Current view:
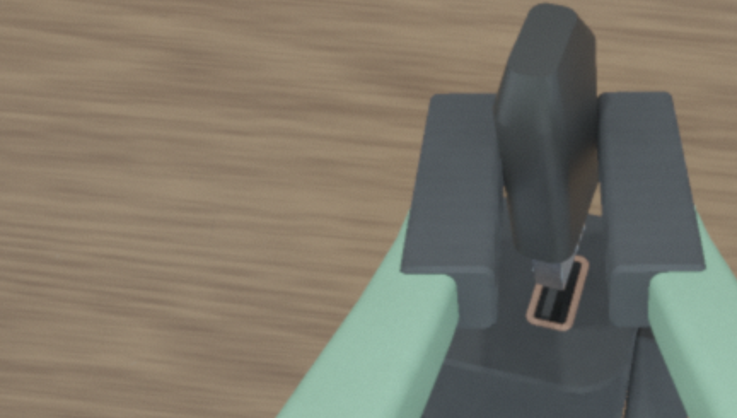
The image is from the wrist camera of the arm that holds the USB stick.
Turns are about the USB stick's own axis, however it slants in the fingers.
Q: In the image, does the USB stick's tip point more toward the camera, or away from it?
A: Away
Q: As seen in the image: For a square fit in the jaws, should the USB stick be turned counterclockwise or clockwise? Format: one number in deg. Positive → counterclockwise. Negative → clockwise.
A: +18
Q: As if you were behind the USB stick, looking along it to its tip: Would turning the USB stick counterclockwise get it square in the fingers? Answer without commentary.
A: Yes
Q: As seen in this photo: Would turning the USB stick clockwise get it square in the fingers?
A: No
